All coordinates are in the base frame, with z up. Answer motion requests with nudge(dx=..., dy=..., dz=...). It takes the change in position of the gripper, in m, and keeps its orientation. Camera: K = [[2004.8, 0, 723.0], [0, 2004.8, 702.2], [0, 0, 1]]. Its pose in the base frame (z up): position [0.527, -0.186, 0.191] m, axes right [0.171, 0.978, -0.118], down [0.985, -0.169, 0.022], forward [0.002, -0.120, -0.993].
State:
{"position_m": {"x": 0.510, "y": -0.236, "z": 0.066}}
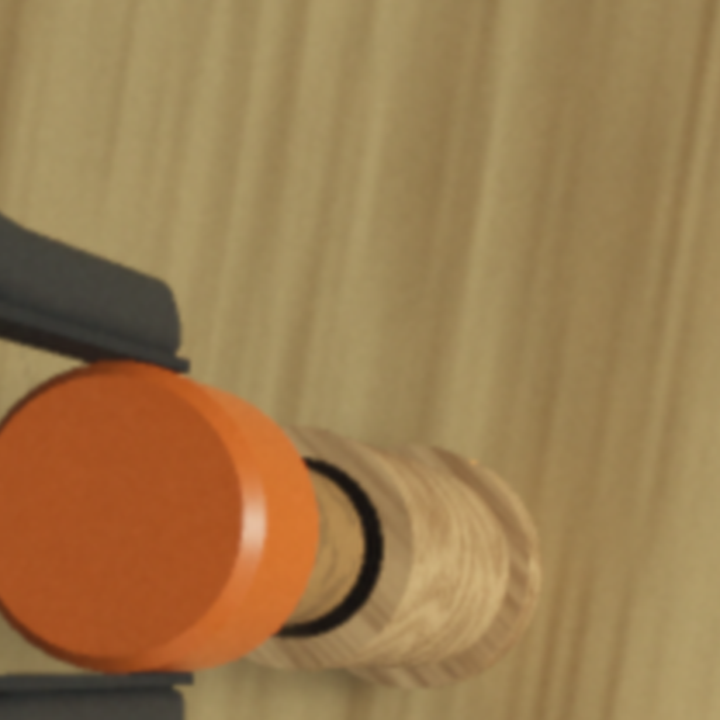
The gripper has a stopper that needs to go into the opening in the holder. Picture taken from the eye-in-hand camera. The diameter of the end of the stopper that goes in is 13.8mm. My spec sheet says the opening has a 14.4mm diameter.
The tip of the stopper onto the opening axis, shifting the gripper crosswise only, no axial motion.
nudge(dx=0.000, dy=0.000, dz=0.000)
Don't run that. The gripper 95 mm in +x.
nudge(dx=0.095, dy=0.000, dz=0.000)
